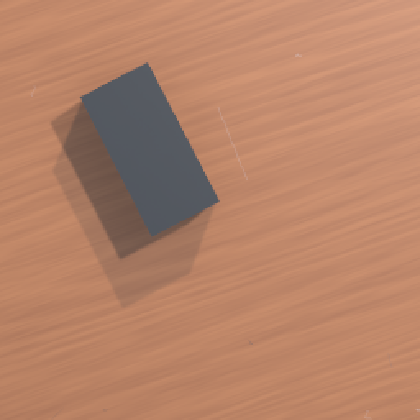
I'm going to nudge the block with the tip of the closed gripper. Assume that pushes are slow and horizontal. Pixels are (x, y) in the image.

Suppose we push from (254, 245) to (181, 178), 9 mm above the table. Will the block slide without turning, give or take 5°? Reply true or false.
true
